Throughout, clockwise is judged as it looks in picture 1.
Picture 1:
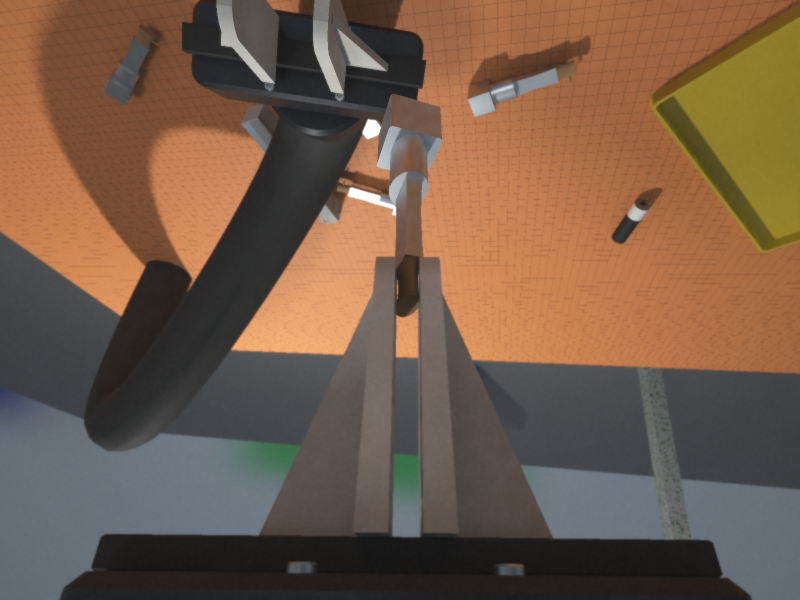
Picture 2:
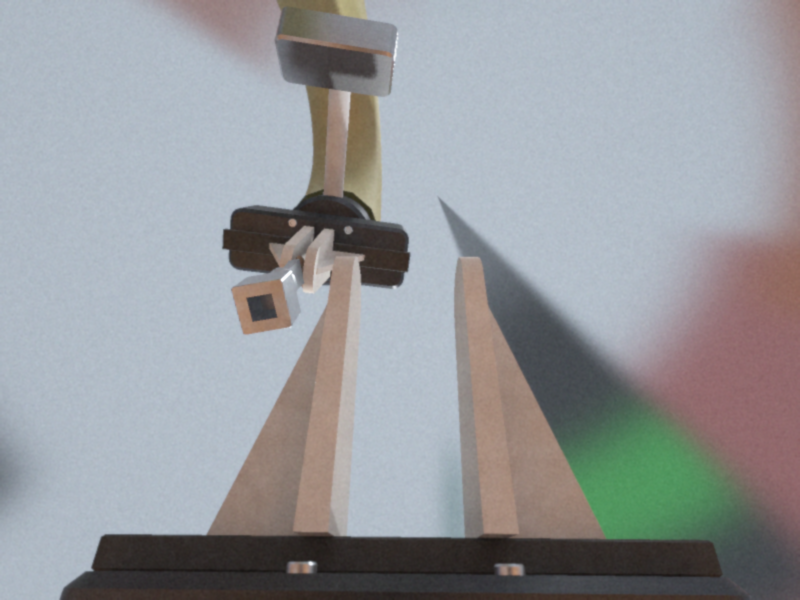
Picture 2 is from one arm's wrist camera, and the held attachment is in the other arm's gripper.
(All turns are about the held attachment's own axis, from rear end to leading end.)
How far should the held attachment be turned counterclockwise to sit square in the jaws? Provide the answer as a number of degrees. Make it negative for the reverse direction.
17
